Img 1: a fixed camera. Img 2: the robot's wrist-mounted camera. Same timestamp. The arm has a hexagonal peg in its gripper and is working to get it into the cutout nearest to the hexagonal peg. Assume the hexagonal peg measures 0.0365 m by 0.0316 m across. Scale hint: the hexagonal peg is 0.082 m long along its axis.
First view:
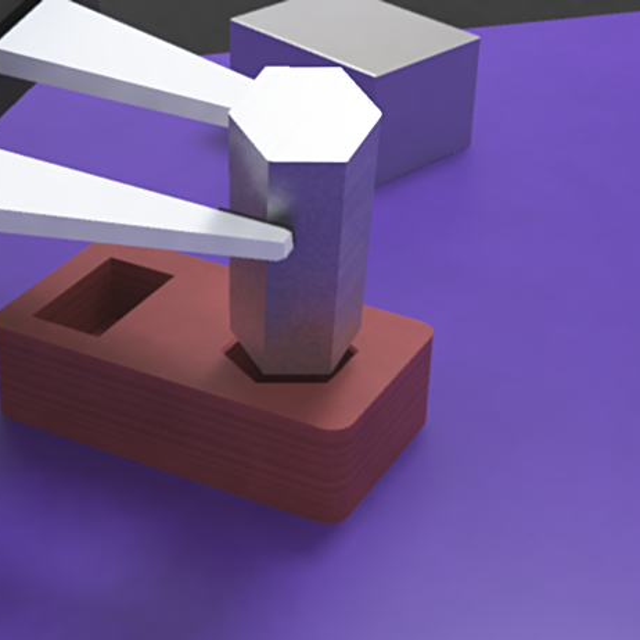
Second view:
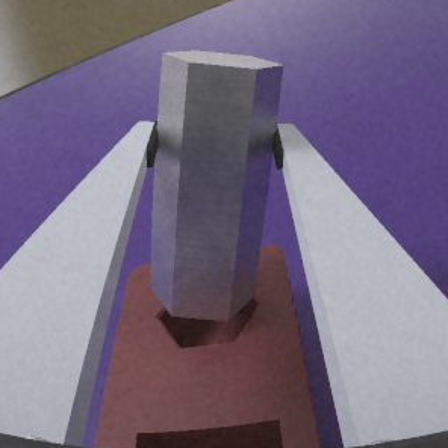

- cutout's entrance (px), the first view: (289, 350)
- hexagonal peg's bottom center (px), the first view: (295, 328)
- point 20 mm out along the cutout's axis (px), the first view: (291, 288)
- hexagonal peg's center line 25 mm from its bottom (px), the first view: (298, 269)
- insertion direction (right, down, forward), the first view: [-0.05, 0.84, 0.55]
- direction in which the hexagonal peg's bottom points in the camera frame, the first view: [-0.06, 0.59, 0.80]
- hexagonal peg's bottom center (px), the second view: (202, 292)
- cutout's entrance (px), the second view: (207, 309)
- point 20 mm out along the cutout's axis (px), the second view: (192, 269)
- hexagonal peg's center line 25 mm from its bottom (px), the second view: (207, 230)
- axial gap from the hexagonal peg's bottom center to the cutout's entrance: 7.7 mm
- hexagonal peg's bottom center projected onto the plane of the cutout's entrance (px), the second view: (207, 306)
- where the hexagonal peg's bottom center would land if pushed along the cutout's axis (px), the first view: (294, 352)

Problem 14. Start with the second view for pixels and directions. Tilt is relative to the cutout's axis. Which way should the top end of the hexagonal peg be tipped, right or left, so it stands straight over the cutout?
It should be tipped left.

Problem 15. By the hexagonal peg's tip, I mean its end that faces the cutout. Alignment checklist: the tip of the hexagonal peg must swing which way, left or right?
right

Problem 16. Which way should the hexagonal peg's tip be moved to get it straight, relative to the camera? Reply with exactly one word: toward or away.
away

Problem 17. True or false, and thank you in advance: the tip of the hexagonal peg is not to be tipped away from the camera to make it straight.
False

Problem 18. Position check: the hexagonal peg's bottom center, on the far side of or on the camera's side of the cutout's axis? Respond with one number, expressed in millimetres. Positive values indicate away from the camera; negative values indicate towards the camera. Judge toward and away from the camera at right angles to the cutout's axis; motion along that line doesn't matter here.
1.6

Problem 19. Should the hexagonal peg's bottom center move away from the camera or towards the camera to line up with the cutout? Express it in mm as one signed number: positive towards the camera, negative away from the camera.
1.6
